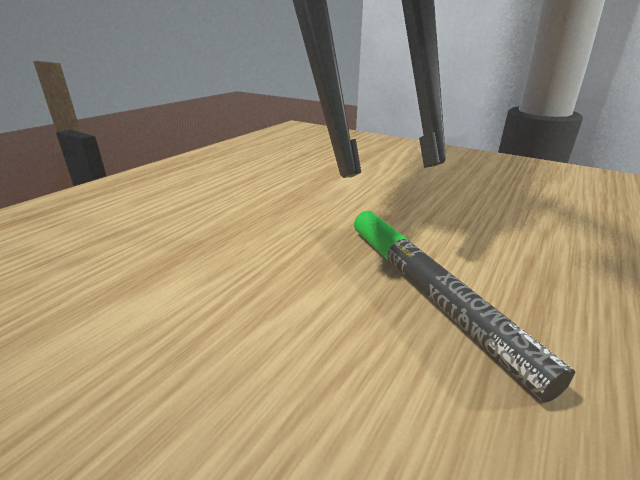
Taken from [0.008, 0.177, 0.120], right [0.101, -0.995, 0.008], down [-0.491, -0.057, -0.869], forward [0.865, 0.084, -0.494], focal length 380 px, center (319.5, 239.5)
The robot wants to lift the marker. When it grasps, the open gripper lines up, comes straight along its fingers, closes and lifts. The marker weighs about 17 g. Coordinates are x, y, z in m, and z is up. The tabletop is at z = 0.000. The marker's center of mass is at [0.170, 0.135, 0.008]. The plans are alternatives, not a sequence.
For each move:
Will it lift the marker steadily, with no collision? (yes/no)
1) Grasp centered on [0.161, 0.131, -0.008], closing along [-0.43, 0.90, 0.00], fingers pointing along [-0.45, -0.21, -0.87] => no
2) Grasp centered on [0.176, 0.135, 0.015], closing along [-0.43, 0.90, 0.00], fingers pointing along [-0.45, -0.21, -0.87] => no
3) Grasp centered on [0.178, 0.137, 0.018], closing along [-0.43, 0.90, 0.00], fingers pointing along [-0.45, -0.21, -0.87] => no
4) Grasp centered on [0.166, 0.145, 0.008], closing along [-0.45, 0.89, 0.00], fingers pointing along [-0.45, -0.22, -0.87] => yes
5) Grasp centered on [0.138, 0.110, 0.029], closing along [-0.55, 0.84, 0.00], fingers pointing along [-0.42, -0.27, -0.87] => no
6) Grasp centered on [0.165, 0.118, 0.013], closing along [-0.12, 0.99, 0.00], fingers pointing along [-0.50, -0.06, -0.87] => no
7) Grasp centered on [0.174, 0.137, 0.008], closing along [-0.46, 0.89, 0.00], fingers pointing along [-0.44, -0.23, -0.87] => yes
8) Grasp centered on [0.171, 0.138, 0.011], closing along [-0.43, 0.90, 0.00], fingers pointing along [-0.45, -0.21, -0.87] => yes
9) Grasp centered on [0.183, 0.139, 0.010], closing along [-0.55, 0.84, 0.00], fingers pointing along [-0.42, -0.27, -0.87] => yes
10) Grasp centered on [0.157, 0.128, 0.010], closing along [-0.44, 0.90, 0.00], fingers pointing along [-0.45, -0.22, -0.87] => yes
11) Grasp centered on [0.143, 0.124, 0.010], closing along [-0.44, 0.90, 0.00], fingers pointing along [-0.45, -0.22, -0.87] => yes
